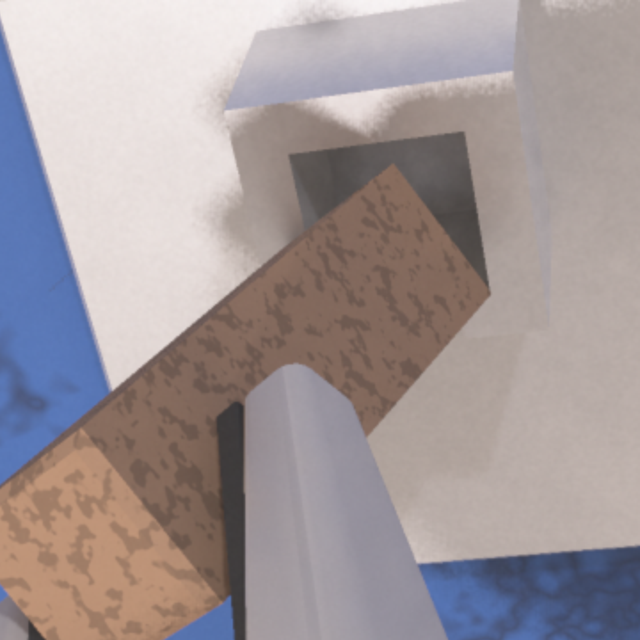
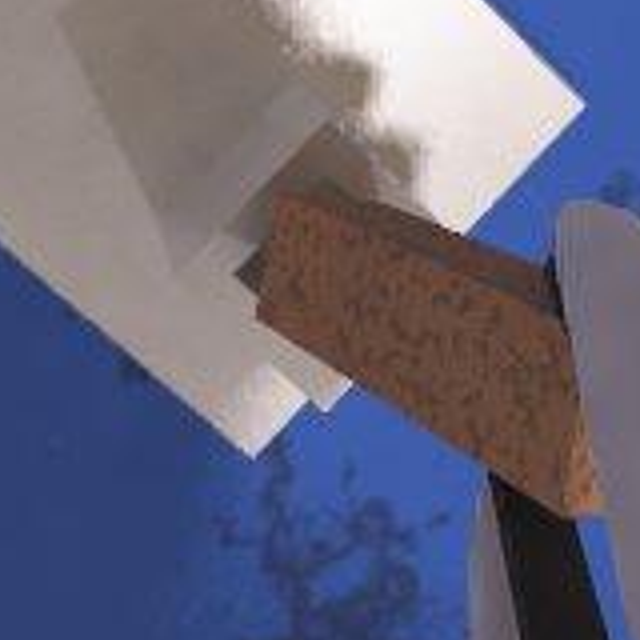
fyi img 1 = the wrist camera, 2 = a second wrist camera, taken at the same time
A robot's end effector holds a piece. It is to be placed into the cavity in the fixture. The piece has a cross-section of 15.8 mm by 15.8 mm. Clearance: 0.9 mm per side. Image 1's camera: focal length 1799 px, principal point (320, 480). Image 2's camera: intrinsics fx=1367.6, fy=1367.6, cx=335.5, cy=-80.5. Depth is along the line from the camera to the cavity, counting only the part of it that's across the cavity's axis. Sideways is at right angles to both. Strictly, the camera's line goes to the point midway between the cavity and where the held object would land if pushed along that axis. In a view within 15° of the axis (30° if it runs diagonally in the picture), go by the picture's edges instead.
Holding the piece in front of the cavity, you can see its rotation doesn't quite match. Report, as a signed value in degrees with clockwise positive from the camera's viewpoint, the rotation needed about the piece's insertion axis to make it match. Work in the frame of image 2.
+32 degrees
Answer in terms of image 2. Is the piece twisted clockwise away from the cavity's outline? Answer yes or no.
No
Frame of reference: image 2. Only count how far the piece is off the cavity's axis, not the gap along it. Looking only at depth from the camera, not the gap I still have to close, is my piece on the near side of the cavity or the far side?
It's on the near side.
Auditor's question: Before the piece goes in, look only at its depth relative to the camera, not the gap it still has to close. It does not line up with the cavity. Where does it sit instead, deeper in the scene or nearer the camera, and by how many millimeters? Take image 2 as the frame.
Nearer the camera, 3.3 mm
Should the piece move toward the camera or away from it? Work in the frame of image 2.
away
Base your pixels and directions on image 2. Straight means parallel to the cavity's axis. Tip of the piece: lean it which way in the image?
Right
